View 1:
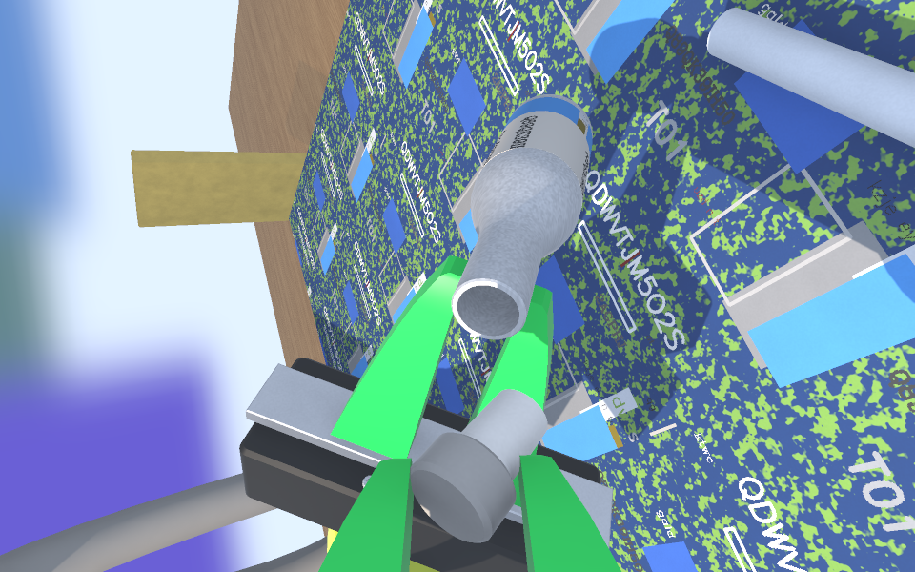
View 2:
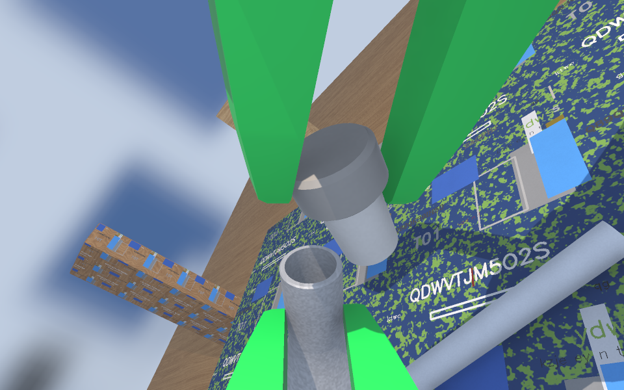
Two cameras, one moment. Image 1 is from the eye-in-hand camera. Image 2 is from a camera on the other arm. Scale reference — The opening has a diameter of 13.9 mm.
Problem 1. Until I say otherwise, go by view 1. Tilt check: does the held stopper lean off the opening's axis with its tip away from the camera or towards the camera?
towards
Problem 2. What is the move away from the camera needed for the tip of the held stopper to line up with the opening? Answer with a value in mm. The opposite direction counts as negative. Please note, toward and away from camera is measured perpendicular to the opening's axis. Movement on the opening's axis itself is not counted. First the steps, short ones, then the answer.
View 1: tip at (521, 413), opening at (487, 311)
View 2: tip at (370, 242), opening at (310, 264)
Let g be the gap along the axis, d the offset away from view 1's camera, and s the offset to the right in view 1
s ≈ 12.6 mm
In view 1 it looks 17.8 mm out along the axis: 0.64 g + 0.76 d - 0.06 s = 17.8
In view 2 it looks 3.5 mm out along the axis: 0.74 g - 0.67 d + 0.05 s = 3.5
Solving: g = 14.7 mm, d = 12.0 mm
Answer: -12.0
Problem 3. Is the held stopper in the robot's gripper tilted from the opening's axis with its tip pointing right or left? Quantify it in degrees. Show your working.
Tip at (521, 413)
20 mm back along its center line: (465, 481)
If it were straight, that would be at (503, 497)
The difference has a component of 40.1 px left
At about 5.54 px/mm, that's 40.1 / 5.54 = 7.2 mm
Its rear end leans asin(7.2 / 20) = 21° that way, so its tip points right
Answer: right, 21°
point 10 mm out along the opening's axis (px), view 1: (477, 341)
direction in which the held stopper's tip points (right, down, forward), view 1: [0.59, -0.48, 0.65]
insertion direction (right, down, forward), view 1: [0.26, -0.57, 0.78]
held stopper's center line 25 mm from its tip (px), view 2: (326, 155)
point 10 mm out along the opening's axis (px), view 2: (308, 234)
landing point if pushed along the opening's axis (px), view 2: (369, 290)
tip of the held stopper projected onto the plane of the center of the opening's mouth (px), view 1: (531, 365)
